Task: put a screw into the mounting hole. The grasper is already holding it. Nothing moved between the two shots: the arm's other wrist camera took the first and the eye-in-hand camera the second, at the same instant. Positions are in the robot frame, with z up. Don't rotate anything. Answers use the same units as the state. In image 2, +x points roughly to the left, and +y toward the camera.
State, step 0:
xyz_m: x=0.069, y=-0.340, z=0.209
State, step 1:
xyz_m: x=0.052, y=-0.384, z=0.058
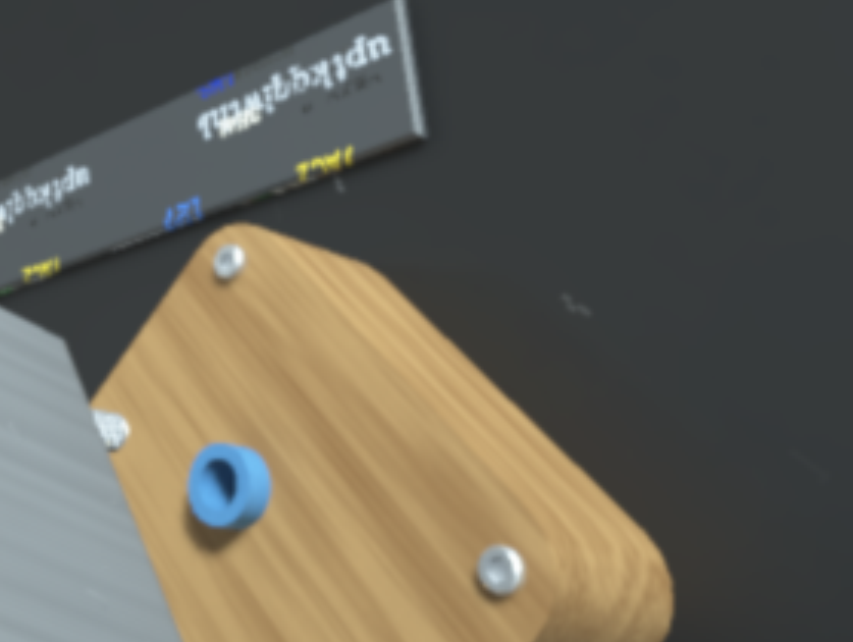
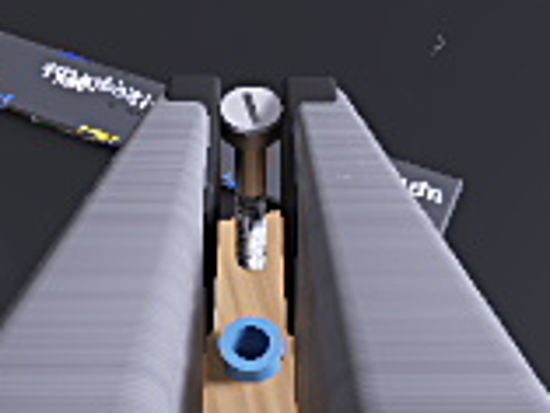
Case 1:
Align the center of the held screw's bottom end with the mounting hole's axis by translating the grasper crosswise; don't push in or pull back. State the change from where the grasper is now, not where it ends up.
x=0.000, y=0.004, z=0.000
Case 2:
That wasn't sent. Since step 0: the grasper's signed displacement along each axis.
x=-0.017, y=-0.044, z=-0.151
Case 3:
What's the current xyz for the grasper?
x=0.052, y=-0.384, z=0.058
